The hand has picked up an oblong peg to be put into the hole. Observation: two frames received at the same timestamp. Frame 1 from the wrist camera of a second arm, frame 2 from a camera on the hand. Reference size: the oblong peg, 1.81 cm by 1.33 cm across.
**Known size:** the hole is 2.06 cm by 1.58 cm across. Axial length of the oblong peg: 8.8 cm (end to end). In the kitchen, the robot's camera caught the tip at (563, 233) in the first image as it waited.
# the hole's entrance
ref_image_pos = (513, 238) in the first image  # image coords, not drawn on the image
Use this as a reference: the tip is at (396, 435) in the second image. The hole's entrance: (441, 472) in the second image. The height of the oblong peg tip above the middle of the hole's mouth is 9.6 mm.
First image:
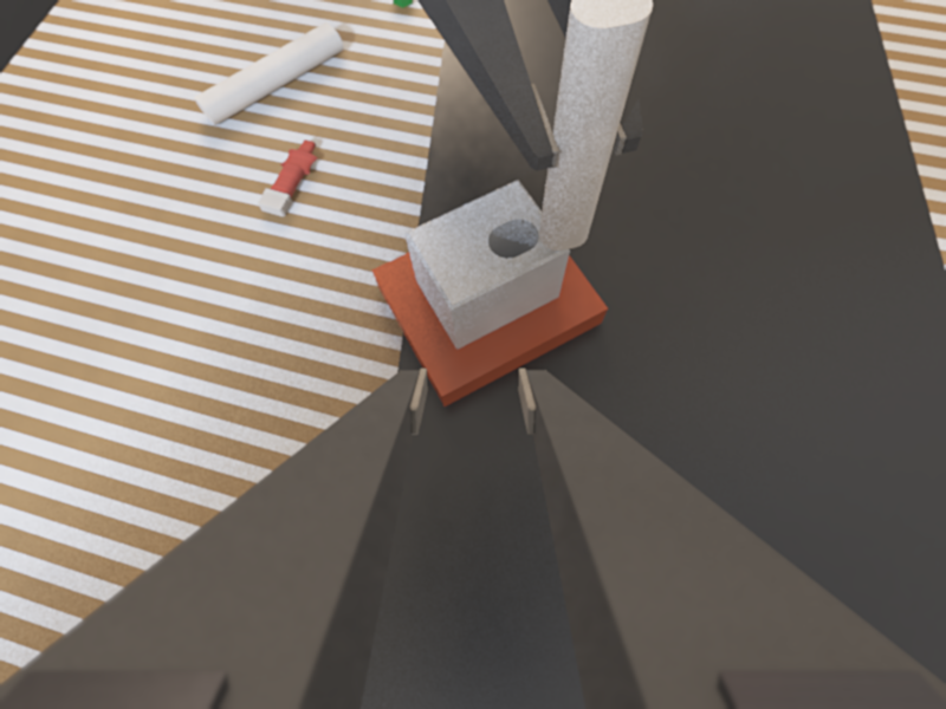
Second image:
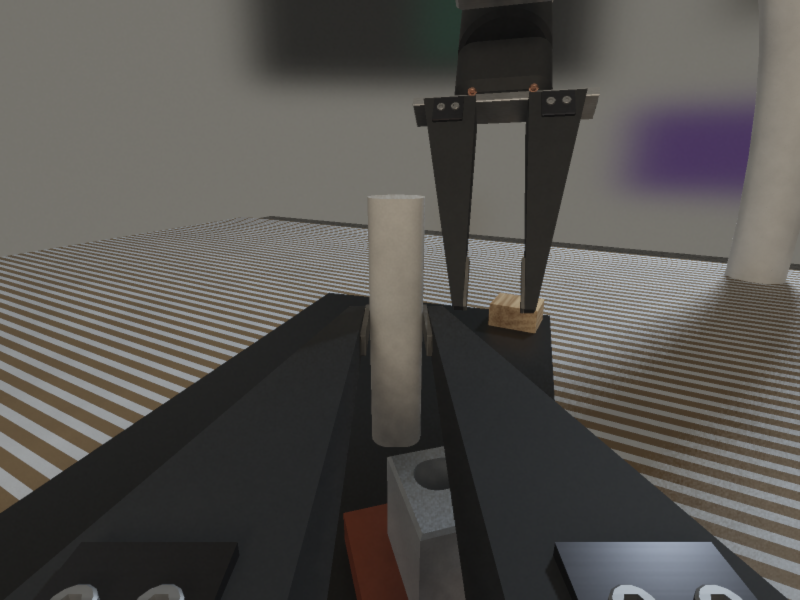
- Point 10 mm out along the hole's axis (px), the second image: (442, 450)
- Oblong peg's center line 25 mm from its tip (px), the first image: (572, 190)
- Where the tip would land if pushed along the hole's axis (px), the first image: (560, 248)

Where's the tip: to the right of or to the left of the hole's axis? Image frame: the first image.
Right

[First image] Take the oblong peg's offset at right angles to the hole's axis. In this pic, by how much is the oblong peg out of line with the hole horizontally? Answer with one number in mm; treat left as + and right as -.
-18.5 mm
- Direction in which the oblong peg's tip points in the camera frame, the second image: [0.00, 0.95, 0.31]
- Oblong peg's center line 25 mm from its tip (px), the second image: (396, 376)

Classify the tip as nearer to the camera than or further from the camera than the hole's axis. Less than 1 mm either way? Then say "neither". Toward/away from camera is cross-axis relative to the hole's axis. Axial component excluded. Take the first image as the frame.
Nearer
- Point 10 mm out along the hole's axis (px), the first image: (514, 223)

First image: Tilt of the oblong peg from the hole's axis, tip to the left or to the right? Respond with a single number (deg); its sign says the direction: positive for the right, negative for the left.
0

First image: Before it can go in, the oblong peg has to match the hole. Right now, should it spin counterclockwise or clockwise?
counterclockwise

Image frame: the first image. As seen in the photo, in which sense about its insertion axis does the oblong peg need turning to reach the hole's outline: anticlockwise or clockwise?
anticlockwise
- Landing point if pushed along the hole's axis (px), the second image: (396, 456)
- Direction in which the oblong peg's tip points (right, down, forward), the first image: [0.03, 0.38, 0.93]

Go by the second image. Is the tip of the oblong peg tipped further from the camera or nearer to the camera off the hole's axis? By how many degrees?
0°
